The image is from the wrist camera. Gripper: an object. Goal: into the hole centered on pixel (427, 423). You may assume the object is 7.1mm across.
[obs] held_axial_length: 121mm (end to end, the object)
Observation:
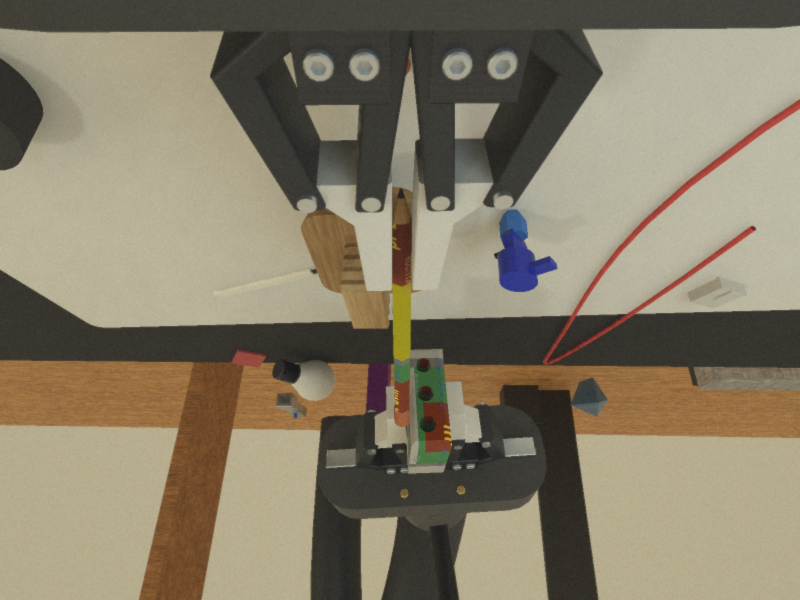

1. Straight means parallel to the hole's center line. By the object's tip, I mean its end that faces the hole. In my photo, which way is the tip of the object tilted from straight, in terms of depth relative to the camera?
Toward the camera
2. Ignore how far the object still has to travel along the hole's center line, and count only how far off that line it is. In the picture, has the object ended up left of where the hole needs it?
Yes
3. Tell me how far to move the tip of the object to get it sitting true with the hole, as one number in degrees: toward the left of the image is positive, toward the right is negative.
2°
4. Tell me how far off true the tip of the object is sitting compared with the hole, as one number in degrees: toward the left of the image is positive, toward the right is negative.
-2°
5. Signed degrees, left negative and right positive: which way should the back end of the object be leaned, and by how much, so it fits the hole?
+2°
